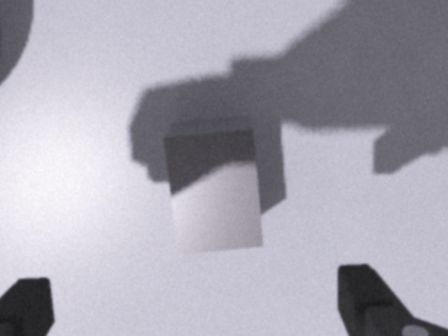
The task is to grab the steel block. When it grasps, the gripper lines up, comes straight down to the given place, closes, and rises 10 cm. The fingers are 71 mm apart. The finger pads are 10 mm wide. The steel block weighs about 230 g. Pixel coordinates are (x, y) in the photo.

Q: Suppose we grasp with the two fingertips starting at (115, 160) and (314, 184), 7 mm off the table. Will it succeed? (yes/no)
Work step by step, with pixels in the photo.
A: Way in: clear.
The fingers overlap it by 19 mm from their tips.
Width at the pads: 30 mm
Once gripped, the pads press on it about 10° from head-on.
Weight: about 230 g
Center of mass: (215, 181), 1 mm horizontally from the middle of where it's gripped
The pads can hold that.
Answer: yes
